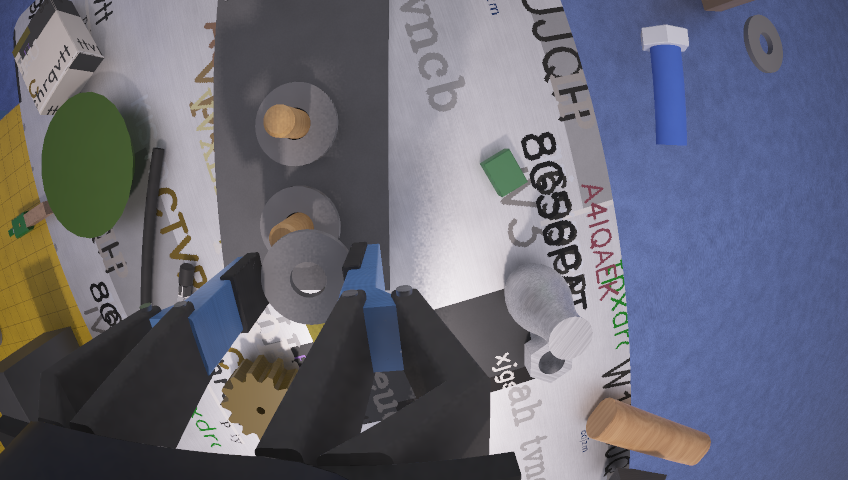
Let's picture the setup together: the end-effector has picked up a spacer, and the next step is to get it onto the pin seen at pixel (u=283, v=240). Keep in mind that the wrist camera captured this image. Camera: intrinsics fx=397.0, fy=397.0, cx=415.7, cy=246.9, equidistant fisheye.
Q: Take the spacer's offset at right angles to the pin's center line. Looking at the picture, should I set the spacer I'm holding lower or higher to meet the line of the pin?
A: higher

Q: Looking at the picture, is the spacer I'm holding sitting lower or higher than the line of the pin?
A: lower

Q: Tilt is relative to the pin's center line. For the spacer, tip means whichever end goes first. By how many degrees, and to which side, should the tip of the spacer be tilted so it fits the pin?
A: 6° to the right

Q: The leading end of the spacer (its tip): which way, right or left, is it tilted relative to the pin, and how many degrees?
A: Left, 6°

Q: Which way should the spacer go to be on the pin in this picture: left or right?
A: left
